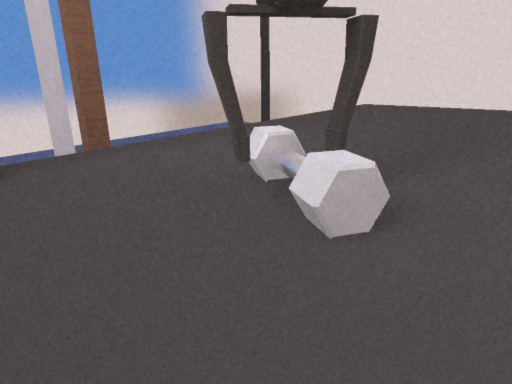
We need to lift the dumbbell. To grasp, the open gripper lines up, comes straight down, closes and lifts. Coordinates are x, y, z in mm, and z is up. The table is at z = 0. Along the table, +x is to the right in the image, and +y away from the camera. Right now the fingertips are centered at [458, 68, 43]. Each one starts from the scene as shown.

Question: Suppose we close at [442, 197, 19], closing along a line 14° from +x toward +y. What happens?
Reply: The fingers miss it, and close on air.

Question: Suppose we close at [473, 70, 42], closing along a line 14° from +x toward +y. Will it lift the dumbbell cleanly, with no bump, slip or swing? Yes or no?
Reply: No

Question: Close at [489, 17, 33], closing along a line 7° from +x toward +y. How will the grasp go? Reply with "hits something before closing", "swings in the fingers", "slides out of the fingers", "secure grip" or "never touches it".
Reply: slides out of the fingers

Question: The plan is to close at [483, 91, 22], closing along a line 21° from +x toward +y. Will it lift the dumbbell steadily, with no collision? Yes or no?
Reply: Yes

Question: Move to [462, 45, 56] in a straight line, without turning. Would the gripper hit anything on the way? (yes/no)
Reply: no
